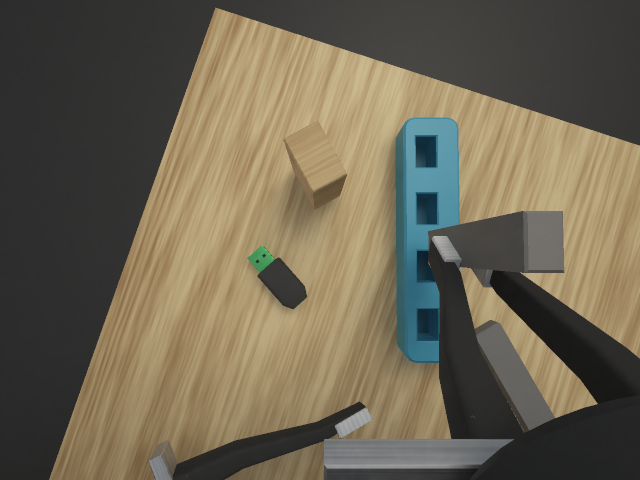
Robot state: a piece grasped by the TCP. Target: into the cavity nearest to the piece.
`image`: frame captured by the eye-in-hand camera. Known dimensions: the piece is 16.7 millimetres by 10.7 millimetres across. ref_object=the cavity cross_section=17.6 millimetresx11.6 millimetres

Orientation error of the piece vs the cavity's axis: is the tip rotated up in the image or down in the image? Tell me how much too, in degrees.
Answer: 0°
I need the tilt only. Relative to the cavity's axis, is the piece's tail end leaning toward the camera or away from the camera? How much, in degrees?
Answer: 0°
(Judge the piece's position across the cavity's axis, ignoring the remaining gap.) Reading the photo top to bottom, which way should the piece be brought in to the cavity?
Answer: Toward the bottom
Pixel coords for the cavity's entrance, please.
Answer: [427, 266]
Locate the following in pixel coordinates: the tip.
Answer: [438, 247]
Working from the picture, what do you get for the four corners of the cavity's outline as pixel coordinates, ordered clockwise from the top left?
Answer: [417, 250], [437, 250], [438, 282], [417, 282]
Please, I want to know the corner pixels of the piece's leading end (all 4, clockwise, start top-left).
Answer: [429, 232], [447, 232], [447, 262], [429, 262]
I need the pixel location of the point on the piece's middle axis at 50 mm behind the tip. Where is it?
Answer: [481, 245]
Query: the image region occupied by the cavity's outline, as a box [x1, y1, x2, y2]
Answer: [417, 250, 438, 282]
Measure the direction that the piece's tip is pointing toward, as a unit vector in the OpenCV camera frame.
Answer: [0.00, 0.04, 1.00]
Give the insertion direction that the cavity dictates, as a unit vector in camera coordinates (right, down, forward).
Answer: [0.00, 0.04, 1.00]
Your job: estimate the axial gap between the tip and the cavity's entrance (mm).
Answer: 19.1 mm
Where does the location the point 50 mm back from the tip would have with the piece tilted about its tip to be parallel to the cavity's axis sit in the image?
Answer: [481, 245]
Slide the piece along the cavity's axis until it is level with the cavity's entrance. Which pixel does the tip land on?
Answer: [427, 248]
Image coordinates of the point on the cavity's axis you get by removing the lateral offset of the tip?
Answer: [438, 267]
